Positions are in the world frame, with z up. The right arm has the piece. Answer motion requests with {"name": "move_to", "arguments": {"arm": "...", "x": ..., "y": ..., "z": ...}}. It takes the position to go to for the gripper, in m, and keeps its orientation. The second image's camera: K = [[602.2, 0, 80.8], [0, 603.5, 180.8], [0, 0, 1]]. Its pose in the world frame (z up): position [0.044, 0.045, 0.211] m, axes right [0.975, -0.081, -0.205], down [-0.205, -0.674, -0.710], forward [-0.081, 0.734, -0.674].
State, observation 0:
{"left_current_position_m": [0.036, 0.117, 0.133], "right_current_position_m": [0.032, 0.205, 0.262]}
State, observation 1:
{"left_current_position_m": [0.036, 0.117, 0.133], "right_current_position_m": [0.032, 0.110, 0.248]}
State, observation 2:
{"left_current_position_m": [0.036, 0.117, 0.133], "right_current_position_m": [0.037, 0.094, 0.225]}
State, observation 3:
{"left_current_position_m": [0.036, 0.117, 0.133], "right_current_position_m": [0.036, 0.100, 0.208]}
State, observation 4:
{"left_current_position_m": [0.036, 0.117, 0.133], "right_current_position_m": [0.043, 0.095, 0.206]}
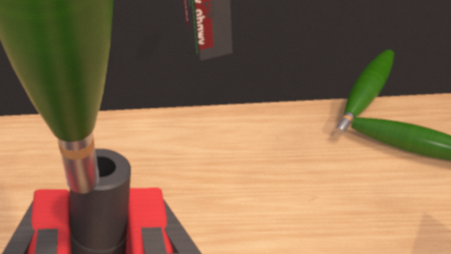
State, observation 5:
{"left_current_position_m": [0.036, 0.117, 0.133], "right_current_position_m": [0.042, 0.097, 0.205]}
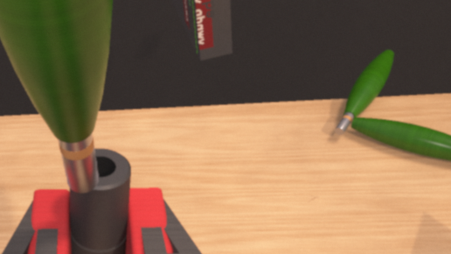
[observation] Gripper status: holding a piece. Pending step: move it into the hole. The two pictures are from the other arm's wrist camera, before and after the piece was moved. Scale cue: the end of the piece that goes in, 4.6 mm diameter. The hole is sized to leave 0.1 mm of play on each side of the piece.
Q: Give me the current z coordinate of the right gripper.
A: 0.205
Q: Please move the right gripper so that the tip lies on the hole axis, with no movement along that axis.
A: {"name": "move_to", "arguments": {"arm": "right", "x": 0.045, "y": 0.101, "z": 0.204}}
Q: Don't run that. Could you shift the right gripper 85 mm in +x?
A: {"name": "move_to", "arguments": {"arm": "right", "x": 0.127, "y": 0.097, "z": 0.205}}
